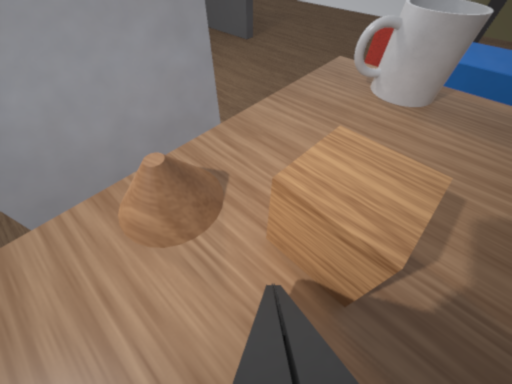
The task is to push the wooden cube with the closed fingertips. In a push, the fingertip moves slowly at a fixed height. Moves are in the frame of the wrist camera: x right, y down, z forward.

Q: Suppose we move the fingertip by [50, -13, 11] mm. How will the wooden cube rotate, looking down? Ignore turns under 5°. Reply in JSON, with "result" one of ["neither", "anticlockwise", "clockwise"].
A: {"result": "anticlockwise"}

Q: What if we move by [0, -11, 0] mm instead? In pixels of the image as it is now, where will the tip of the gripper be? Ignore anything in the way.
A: [272, 277]

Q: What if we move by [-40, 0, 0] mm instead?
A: [193, 300]

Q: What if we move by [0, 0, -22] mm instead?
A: [277, 327]

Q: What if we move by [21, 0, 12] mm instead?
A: [308, 289]

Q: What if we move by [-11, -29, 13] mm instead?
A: [251, 237]

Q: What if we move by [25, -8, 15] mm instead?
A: [314, 273]
